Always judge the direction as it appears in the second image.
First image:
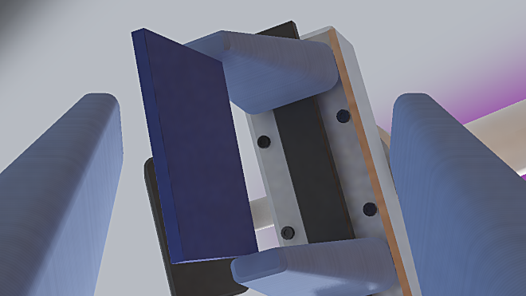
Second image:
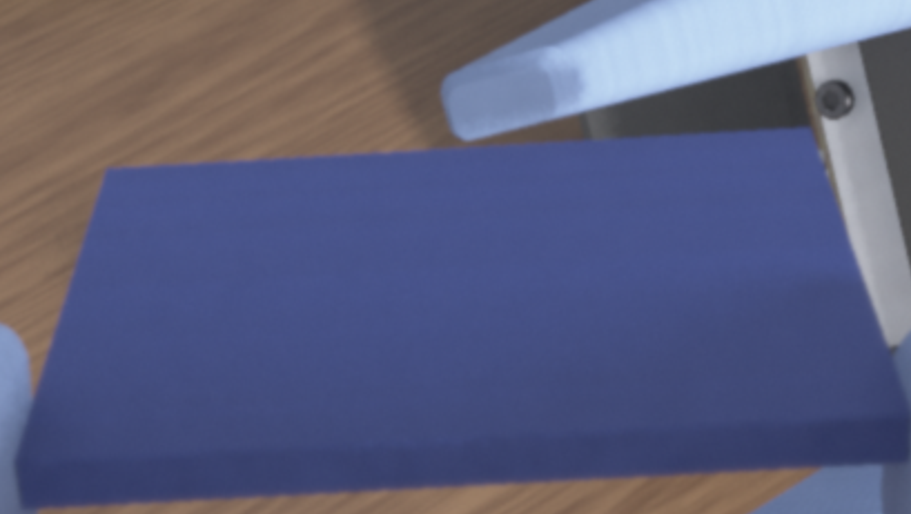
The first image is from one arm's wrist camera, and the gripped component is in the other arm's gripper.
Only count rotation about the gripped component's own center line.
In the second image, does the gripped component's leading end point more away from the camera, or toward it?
Away

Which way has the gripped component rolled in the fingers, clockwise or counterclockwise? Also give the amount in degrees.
4 degrees counterclockwise

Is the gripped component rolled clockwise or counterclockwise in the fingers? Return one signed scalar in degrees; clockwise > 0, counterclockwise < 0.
-4
